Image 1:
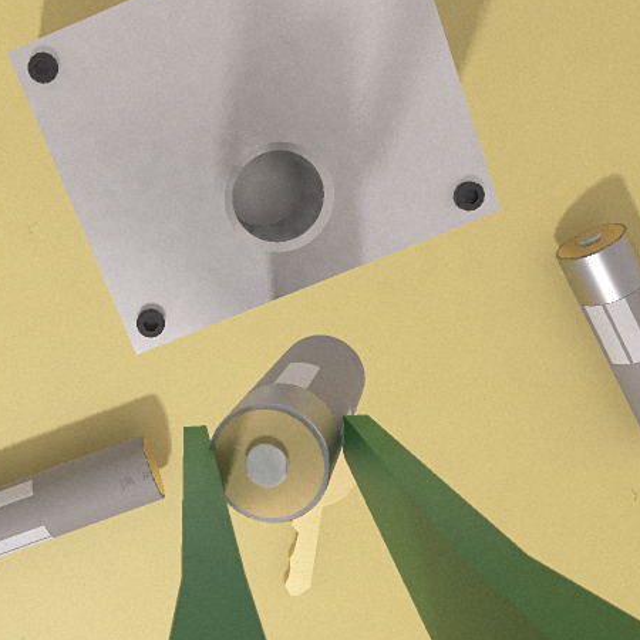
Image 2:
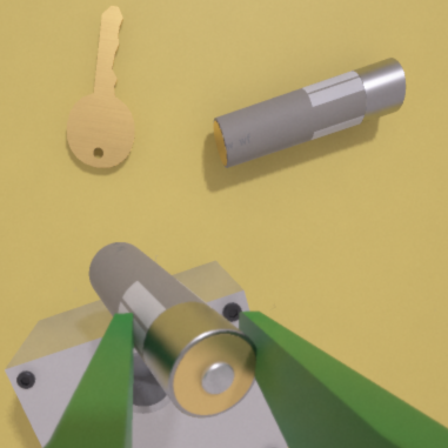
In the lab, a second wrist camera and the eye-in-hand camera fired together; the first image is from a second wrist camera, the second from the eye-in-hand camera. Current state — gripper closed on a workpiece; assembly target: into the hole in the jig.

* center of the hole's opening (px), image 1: [279, 197]
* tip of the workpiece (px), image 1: [321, 376]
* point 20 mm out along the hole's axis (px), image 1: [295, 209]
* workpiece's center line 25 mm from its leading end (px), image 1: [305, 403]
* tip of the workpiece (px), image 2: [118, 271]
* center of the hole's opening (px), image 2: [143, 383]
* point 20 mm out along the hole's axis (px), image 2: [144, 412]
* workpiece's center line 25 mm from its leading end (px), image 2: [144, 300]
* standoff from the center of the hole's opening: 3 mm
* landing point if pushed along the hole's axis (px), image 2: [118, 269]
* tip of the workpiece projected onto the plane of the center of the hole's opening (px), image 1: [318, 372]
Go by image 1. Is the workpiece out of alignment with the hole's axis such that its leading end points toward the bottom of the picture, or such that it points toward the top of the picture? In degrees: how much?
5.3° down
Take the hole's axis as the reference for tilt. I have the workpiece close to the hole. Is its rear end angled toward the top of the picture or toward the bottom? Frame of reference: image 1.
Top
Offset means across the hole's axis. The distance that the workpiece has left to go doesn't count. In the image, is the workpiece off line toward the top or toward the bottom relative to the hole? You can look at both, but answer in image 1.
Toward the bottom
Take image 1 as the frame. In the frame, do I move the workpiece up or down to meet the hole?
up
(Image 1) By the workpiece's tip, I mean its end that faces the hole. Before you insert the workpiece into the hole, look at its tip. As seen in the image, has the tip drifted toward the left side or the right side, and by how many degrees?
The right side, 18.2 degrees
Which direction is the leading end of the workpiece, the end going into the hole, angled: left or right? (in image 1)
right
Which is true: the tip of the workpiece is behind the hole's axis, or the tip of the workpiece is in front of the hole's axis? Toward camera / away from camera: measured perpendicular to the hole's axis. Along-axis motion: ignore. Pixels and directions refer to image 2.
in front
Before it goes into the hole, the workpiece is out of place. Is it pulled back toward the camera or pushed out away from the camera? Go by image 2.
Pulled back
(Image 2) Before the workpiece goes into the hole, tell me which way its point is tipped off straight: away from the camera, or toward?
Toward
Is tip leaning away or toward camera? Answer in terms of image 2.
toward
